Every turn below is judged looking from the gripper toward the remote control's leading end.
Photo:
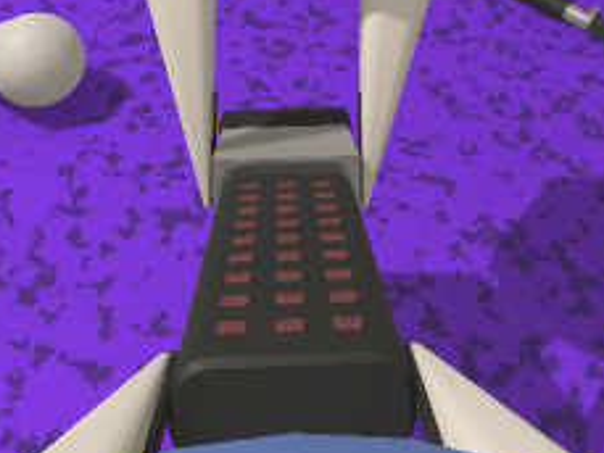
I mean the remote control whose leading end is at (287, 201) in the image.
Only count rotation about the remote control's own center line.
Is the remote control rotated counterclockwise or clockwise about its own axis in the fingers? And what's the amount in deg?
0 degrees
